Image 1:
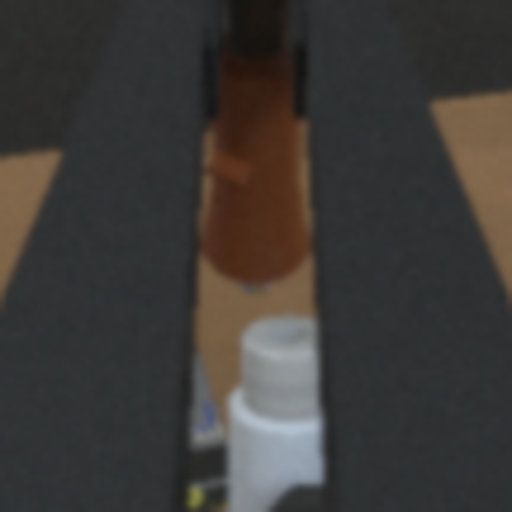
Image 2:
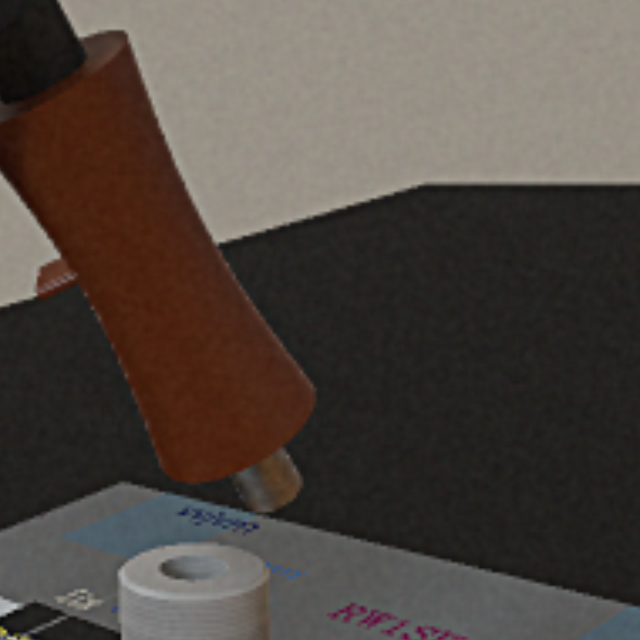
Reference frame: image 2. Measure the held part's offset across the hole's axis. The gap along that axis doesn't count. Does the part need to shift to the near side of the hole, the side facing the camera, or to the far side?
near

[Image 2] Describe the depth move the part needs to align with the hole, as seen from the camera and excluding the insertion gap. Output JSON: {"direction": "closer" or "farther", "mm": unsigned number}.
{"direction": "closer", "mm": 8}

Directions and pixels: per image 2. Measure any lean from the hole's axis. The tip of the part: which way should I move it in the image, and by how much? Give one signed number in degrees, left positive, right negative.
25°

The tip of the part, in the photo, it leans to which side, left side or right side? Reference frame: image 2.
right

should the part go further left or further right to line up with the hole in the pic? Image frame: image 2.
further left

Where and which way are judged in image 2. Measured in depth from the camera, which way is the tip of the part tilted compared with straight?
Away from the camera

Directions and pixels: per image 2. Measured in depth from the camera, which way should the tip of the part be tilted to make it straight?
Toward the camera
